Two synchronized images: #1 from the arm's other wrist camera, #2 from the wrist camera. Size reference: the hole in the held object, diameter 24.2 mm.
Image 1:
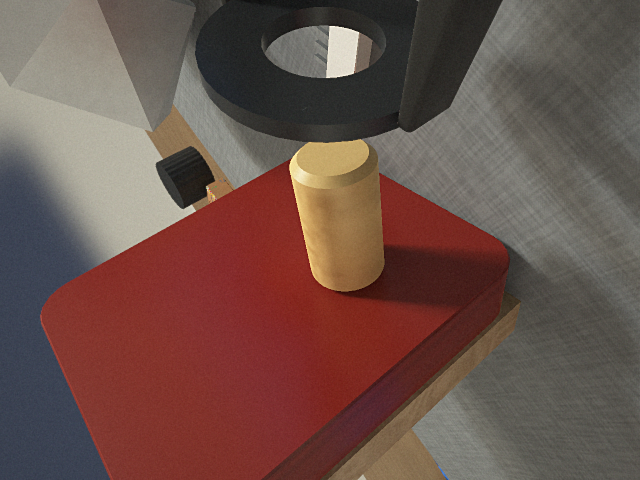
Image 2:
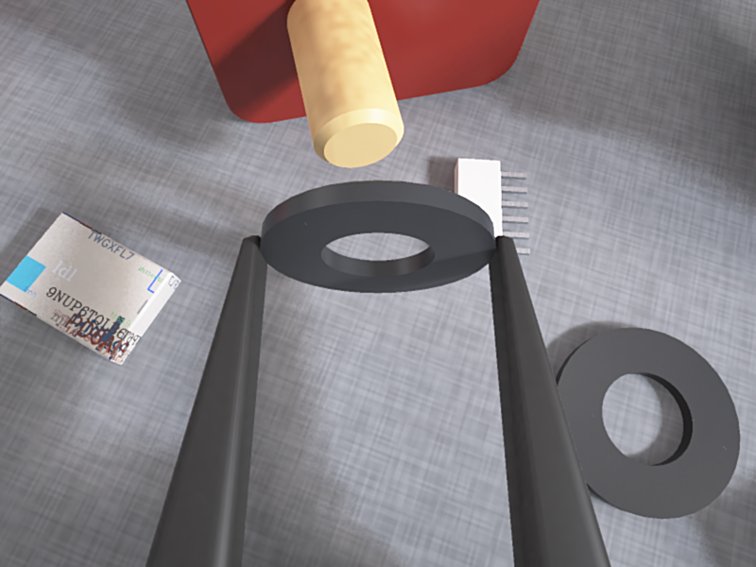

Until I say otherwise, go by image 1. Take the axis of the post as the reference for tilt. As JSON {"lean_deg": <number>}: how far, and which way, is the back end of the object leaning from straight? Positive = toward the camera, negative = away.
{"lean_deg": 11.3}
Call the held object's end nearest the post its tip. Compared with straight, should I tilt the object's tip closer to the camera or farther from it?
Closer to the camera.
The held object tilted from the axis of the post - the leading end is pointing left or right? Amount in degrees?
left, 6.5 degrees
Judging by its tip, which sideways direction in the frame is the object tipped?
Left
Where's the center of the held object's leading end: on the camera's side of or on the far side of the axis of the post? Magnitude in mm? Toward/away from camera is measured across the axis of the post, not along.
camera's side, 1.0 mm
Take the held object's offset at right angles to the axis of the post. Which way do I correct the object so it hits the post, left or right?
left
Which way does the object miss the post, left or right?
right
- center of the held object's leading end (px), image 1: (323, 58)
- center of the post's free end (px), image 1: (332, 154)
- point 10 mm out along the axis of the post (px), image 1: (327, 116)
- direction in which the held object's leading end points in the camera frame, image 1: [0.00, 0.59, 0.81]
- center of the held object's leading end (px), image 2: (377, 239)
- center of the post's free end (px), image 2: (360, 146)
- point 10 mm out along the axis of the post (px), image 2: (370, 184)
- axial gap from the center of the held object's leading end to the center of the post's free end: 23.4 mm
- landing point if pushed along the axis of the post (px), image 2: (355, 147)
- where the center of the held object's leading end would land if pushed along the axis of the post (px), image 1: (336, 156)
